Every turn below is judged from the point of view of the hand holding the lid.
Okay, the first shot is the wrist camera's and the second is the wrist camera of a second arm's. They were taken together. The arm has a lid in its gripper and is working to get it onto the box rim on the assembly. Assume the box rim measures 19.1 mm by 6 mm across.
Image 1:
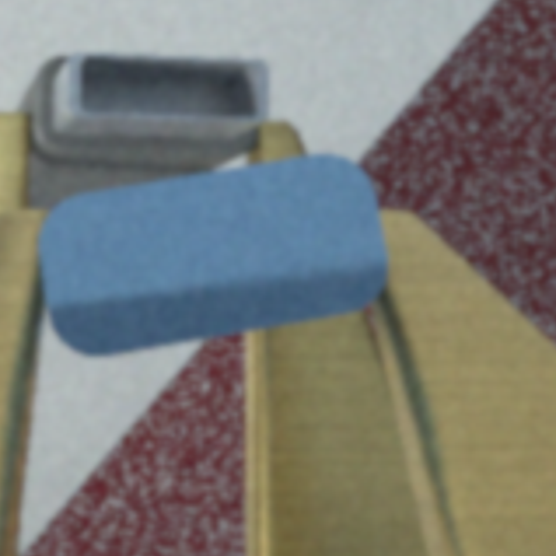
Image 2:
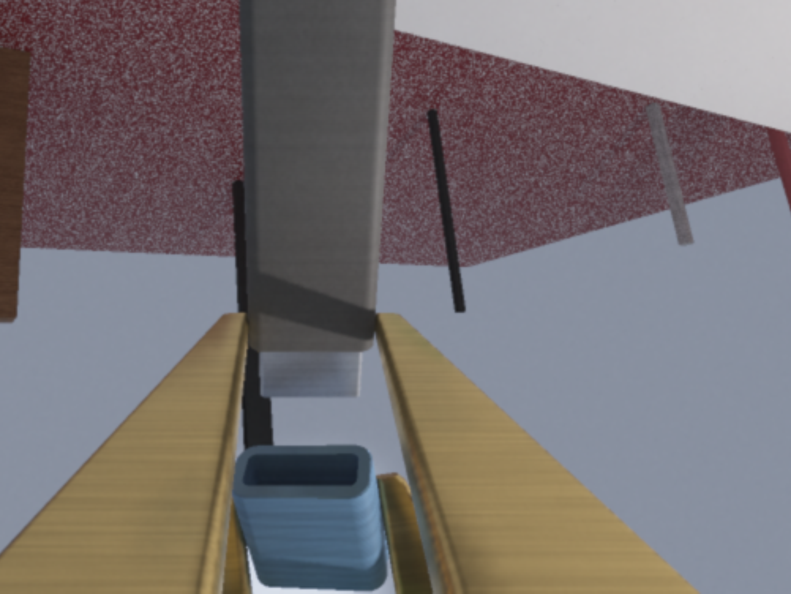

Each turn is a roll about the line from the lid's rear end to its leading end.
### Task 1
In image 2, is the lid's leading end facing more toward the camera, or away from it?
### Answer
toward
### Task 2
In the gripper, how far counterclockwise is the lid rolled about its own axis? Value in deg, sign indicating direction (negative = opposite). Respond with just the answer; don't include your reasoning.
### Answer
9.8
